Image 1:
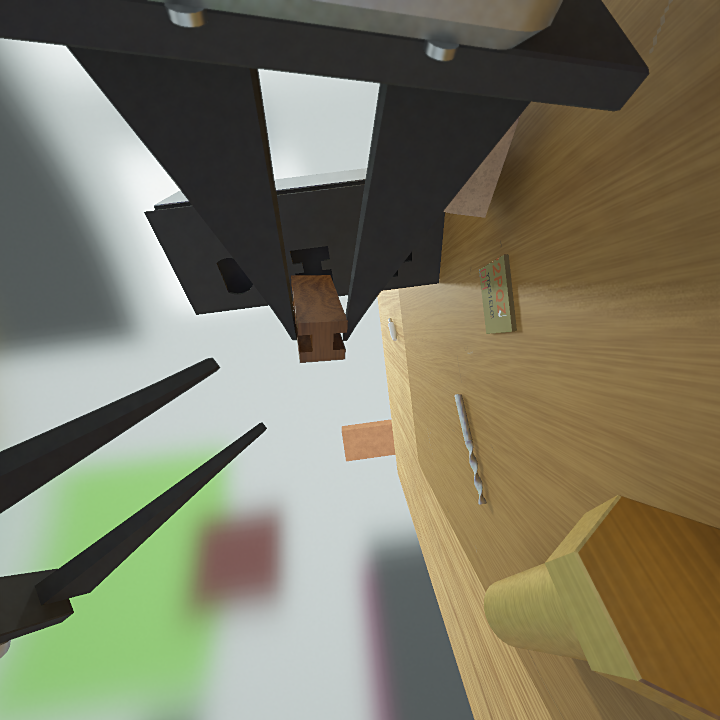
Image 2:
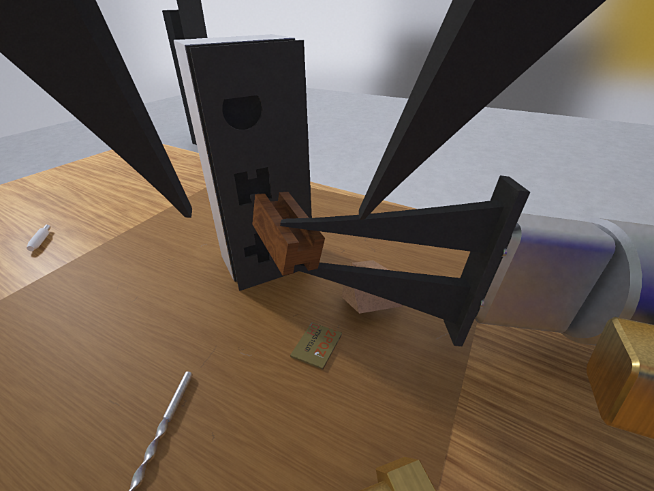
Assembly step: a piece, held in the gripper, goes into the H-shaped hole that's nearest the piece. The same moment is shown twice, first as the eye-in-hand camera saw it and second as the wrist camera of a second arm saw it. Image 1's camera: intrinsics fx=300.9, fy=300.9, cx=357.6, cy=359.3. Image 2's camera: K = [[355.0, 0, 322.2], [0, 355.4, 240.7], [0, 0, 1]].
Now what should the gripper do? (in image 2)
Tilt the piece's back end 7° toward the top of the picture, pivoting on its tip. Turn it 10° anticlockwise, as seen from its back end. Move the piece 0.001 m to the right. Then push it straight in.
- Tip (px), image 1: (311, 293)
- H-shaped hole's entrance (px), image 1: (312, 266)
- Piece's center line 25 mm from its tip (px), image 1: (316, 314)
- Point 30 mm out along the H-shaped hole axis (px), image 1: (311, 287)
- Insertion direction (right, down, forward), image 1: [-0.10, -0.63, 0.77]
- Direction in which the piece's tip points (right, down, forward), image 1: [-0.22, -0.61, 0.76]
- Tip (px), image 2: (270, 208)
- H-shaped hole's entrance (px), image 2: (253, 186)
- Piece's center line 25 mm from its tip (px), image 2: (285, 230)
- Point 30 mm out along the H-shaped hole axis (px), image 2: (268, 204)
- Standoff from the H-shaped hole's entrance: 0.036 m
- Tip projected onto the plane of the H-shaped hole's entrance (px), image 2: (252, 186)
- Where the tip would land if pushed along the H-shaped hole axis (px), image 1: (312, 268)

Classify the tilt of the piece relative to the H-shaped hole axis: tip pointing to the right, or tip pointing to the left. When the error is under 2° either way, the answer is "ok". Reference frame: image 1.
Left

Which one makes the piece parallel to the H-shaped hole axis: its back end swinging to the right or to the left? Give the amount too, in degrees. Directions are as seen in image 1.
7° left
